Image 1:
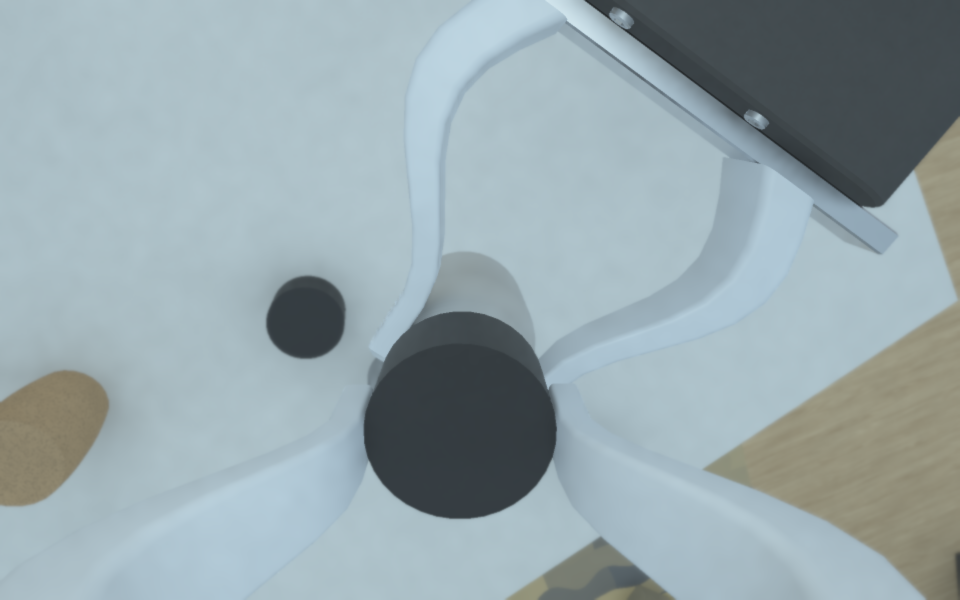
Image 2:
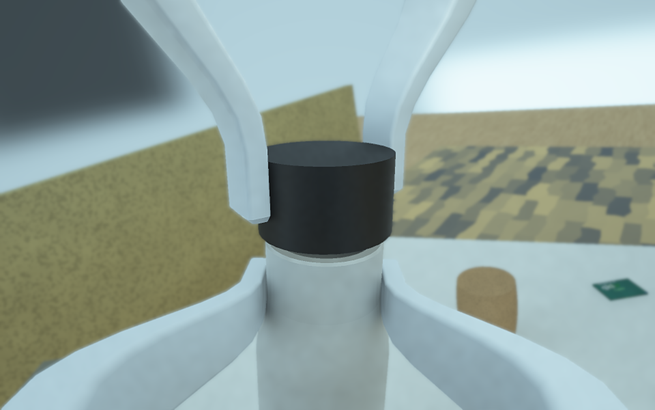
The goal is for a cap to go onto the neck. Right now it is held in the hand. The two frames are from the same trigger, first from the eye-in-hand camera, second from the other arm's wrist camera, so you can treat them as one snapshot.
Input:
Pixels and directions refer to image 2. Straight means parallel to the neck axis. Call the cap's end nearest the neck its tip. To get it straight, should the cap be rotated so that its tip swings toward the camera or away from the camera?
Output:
Away from the camera
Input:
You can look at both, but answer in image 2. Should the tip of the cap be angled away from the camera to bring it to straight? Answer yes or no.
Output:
yes
